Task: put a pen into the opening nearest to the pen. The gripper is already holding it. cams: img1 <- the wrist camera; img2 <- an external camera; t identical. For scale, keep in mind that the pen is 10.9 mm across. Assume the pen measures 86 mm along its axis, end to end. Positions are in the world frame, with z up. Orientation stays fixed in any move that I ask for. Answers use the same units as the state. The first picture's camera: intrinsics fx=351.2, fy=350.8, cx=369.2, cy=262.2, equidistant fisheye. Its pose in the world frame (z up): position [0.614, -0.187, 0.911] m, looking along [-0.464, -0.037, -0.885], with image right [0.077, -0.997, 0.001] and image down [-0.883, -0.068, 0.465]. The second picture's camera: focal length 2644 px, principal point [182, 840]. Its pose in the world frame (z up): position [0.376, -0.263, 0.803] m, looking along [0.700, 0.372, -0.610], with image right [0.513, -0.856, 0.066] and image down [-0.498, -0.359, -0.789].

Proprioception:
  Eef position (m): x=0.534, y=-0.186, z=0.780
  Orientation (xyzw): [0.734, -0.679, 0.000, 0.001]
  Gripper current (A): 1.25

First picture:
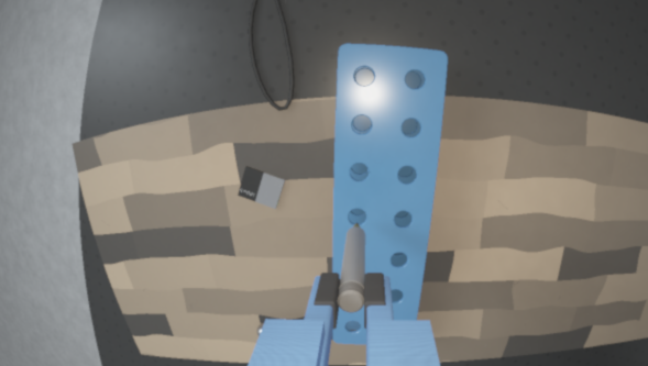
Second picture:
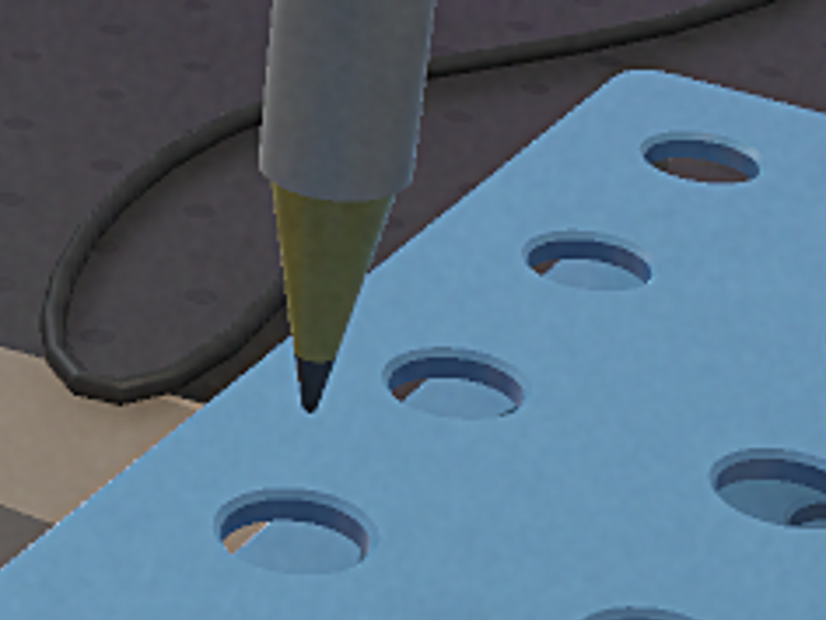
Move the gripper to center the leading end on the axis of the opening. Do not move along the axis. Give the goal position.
x=0.534, y=-0.186, z=0.780
